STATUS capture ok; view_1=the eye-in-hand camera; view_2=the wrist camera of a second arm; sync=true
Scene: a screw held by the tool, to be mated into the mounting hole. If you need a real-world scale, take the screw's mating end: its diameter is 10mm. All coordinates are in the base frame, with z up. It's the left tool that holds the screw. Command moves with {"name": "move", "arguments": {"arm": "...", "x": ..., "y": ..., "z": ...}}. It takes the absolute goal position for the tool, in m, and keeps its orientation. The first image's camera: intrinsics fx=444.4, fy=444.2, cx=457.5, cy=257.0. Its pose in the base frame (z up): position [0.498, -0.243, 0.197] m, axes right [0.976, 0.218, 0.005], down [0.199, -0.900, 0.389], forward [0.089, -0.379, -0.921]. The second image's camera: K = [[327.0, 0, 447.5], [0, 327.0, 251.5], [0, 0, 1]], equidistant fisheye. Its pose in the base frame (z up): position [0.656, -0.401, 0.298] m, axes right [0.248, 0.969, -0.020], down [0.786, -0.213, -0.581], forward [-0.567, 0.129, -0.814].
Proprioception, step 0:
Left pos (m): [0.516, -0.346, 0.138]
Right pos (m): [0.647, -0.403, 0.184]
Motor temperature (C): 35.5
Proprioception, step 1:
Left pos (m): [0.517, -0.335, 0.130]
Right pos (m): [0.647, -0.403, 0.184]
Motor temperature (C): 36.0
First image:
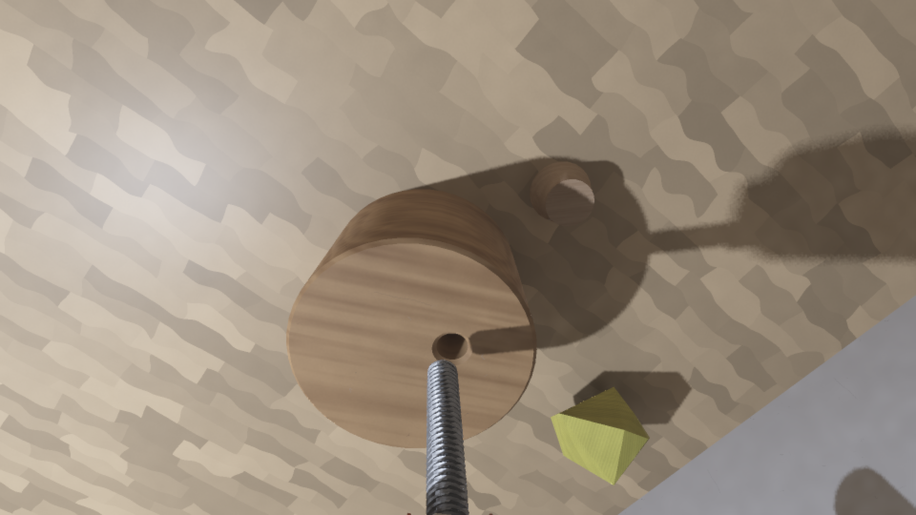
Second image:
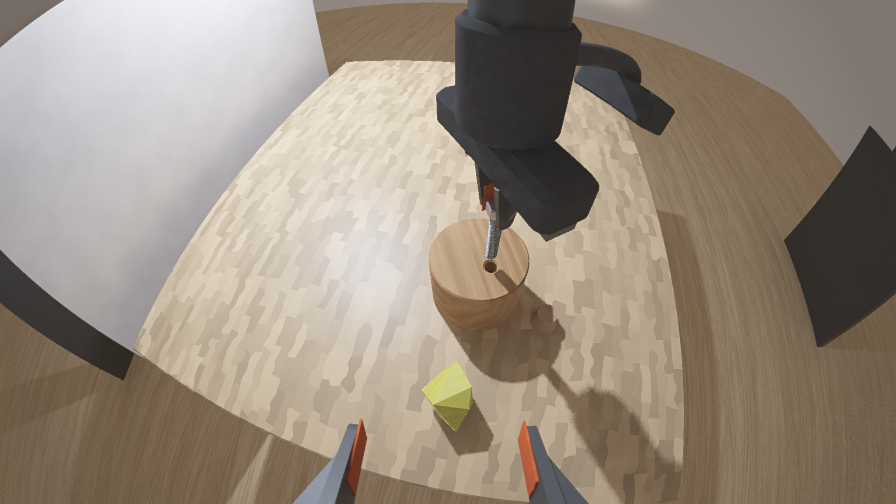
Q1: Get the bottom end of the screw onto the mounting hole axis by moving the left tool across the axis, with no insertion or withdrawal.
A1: {"name": "move", "arguments": {"arm": "left", "x": 0.520, "y": -0.335, "z": 0.130}}
